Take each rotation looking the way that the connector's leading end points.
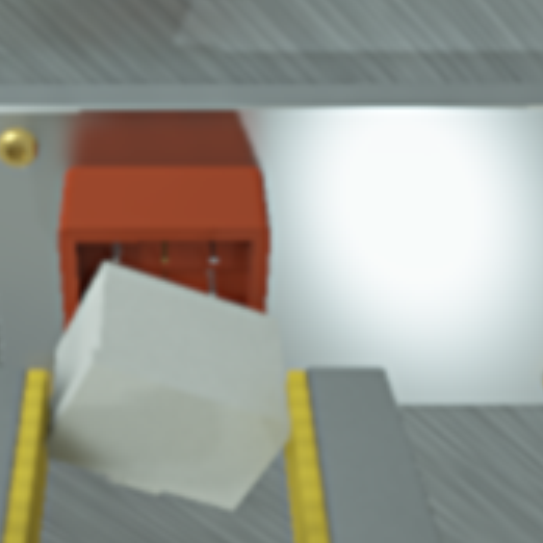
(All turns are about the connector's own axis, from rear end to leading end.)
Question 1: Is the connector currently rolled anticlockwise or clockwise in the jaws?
Clockwise
